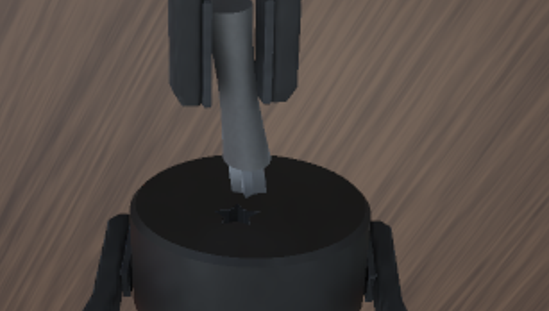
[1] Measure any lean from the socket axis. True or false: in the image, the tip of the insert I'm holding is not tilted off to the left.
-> True
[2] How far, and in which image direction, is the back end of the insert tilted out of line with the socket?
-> 8° to the left
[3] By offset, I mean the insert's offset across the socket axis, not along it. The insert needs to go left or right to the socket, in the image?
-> Left
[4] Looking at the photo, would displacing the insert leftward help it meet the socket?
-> Yes
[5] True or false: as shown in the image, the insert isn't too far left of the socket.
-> True
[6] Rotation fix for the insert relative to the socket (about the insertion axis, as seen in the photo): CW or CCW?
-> CW
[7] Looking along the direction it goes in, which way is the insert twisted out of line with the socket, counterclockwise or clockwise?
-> It's twisted 20° counterclockwise out of line.
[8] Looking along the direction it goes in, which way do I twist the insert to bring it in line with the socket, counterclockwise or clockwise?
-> Twist it 20° clockwise.
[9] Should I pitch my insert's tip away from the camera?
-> No.
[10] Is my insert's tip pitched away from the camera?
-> Yes.
